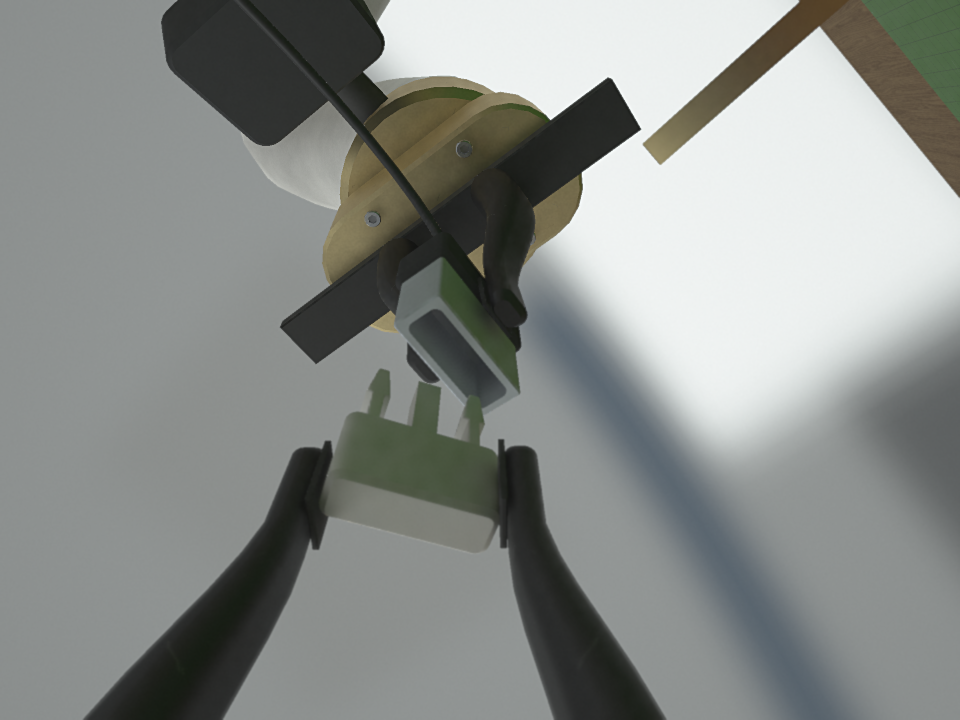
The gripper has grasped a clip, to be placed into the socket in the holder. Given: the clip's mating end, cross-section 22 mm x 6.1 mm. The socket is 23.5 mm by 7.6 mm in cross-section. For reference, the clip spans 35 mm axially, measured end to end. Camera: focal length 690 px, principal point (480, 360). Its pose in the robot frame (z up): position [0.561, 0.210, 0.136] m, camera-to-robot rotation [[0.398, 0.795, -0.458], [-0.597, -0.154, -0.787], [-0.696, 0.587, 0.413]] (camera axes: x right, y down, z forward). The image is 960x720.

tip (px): (425, 396)
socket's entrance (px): (458, 360)
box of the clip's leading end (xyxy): [370, 367, 480, 423]
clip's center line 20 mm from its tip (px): (417, 457)
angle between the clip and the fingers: 0.0°
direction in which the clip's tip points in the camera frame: [0.00, -0.46, 0.89]
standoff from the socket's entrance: 5.1 mm
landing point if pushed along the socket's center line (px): (427, 382)

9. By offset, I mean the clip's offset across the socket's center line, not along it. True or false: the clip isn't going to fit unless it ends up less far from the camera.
True

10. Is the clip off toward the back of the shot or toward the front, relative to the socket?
Toward the back

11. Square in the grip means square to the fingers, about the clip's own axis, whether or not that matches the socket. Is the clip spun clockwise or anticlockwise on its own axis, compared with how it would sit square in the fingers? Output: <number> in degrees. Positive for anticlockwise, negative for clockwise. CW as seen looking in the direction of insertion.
-19.4

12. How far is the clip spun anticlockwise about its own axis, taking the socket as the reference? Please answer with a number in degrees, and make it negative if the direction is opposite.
35.3

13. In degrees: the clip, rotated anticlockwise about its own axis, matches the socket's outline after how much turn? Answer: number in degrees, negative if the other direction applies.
-35.3

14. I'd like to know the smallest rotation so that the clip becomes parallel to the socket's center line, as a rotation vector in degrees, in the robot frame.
[1, -2, -2]

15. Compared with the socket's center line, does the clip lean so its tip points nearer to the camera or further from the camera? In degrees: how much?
2.9° further

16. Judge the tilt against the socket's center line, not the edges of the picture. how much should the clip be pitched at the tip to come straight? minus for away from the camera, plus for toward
+2.9°

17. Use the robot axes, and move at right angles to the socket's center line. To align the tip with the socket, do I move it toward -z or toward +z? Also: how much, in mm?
7.8 mm -z

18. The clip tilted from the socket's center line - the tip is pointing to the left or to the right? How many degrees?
0.8° right

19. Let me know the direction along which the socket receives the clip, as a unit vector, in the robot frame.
[-0.80, -0.60, 0.07]

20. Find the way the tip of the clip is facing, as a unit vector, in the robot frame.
[-0.77, -0.63, 0.10]

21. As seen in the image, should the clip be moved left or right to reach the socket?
Right
